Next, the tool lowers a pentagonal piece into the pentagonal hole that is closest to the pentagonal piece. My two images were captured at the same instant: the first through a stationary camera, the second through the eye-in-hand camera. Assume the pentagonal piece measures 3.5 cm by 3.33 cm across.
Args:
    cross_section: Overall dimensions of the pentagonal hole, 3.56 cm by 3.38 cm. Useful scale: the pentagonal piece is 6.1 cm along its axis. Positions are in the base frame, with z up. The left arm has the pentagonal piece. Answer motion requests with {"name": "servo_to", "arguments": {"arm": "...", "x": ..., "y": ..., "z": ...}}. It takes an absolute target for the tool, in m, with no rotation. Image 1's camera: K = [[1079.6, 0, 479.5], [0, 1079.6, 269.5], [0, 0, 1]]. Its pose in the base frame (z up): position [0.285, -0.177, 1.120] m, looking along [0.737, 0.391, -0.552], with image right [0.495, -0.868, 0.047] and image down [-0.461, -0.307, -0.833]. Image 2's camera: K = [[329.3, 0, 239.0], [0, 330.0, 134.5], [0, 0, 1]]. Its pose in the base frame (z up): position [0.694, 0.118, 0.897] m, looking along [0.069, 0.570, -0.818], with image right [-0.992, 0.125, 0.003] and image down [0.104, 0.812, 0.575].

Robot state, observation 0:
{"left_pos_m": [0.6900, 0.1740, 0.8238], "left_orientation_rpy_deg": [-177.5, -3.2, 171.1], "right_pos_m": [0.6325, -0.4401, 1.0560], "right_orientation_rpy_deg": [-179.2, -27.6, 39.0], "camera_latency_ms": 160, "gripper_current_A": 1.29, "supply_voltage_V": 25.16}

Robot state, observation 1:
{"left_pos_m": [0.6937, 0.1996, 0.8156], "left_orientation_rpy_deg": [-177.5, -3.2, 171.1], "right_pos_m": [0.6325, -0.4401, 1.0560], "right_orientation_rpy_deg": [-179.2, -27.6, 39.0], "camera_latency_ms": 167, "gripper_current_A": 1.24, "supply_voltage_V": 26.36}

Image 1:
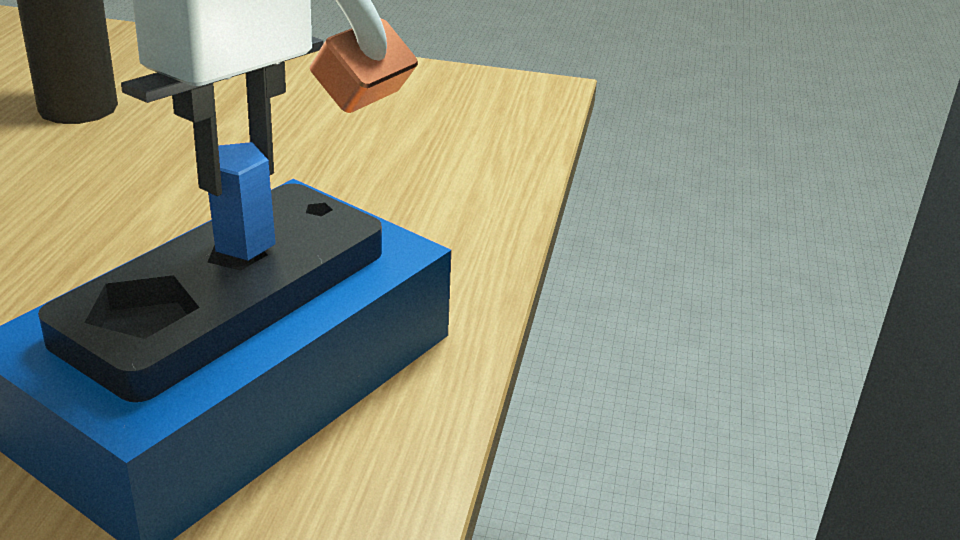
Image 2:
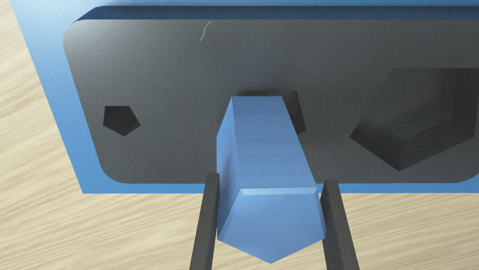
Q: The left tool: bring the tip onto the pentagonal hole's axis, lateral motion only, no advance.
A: {"name": "servo_to", "arguments": {"arm": "left", "x": 0.6867, "y": 0.2003, "z": 0.8156}}

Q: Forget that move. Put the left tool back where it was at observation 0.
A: {"name": "servo_to", "arguments": {"arm": "left", "x": 0.6900, "y": 0.1740, "z": 0.8238}}
